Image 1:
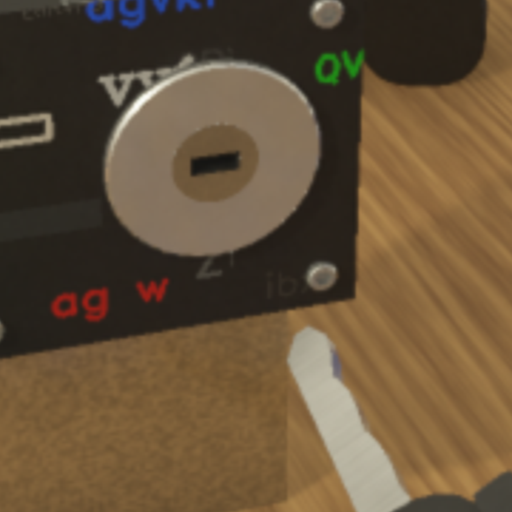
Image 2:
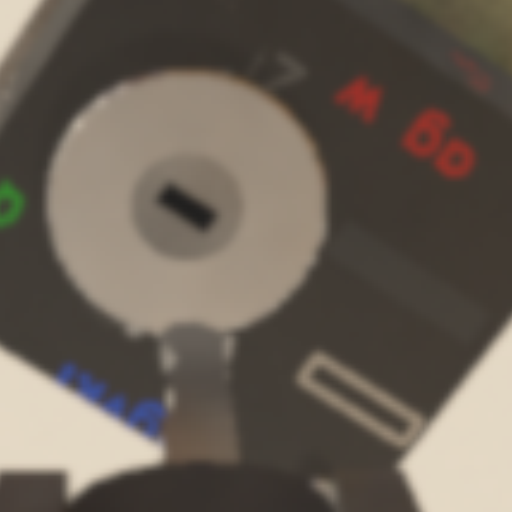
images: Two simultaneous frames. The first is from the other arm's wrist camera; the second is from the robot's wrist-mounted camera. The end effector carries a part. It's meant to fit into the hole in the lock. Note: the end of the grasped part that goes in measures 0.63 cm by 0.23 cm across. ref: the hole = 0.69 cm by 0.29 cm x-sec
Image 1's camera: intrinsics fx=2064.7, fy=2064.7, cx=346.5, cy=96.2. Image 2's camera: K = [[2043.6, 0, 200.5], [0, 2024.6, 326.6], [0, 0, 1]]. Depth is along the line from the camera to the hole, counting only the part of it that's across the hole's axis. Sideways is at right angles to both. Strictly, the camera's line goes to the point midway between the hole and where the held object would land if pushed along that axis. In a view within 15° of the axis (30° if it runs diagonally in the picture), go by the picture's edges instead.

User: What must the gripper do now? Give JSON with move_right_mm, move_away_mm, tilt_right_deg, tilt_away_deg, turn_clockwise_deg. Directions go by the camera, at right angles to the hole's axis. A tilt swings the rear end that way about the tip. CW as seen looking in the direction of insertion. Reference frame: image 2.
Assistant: {"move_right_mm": 0.0, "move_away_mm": 0.3, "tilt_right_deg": -1, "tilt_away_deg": 1, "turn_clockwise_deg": 34}

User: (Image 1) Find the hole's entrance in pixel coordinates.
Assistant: (215, 163)

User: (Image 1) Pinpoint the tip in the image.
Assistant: (306, 336)

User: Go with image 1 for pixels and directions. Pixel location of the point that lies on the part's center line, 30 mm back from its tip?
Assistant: (385, 499)

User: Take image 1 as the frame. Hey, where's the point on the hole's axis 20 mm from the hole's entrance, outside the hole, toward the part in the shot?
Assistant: (255, 240)

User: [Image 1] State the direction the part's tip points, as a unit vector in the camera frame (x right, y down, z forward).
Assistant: [-0.30, -0.49, 0.82]

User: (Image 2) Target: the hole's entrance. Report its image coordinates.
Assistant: (187, 207)

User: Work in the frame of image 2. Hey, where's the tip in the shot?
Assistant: (186, 333)

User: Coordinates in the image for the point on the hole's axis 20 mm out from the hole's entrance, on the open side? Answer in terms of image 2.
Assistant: (186, 263)

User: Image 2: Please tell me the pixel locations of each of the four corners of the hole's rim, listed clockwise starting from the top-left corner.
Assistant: (168, 179), (220, 213), (205, 234), (153, 201)

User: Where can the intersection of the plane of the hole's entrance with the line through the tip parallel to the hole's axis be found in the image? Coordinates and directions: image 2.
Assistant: (187, 204)

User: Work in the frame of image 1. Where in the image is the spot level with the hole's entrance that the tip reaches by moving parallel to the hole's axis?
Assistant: (216, 165)
